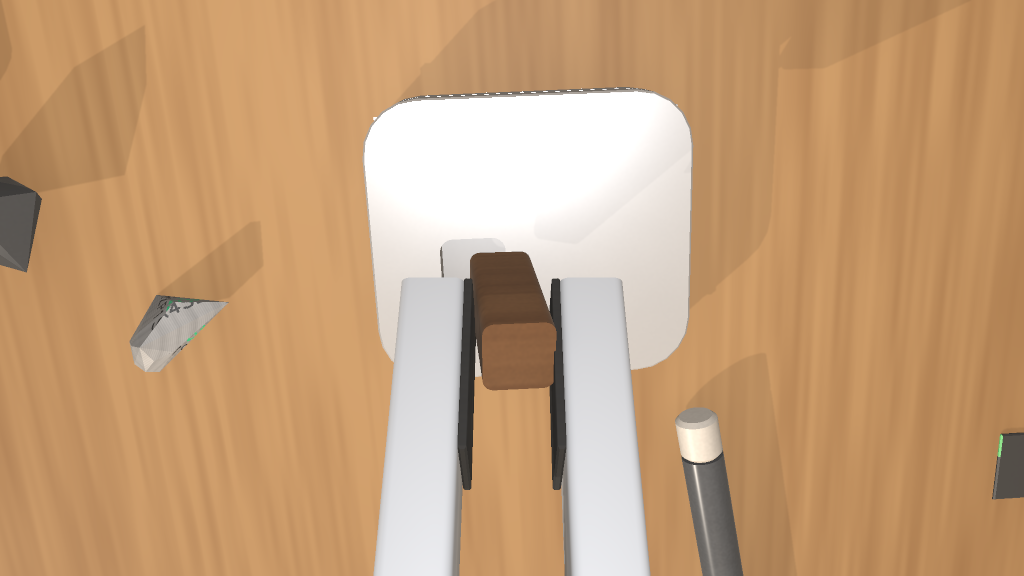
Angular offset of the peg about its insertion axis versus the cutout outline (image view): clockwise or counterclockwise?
clockwise
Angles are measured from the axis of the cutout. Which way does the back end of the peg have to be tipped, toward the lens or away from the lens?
Toward the lens
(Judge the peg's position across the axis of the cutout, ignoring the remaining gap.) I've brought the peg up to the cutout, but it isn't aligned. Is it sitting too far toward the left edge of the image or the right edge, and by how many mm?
The right edge, 5.2 mm
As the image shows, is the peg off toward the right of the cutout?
Yes
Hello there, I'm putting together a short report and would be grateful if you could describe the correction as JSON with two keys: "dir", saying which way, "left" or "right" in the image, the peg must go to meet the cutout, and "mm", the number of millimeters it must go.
{"dir": "left", "mm": 5.2}
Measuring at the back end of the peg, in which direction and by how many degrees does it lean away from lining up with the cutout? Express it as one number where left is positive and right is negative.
-5°
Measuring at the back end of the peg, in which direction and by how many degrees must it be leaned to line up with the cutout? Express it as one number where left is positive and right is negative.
+5°
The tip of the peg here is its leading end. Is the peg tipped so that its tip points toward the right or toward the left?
Its tip points toward the left.
